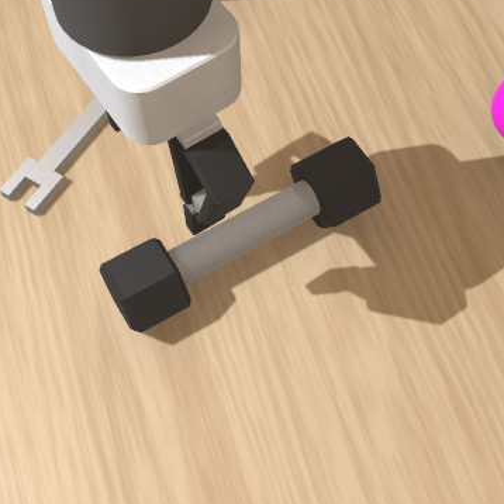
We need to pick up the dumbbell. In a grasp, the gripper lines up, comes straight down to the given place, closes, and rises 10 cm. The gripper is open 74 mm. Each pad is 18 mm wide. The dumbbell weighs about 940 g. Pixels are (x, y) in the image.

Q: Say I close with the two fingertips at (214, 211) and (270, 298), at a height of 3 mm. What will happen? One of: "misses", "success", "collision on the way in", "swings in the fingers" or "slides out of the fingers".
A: success
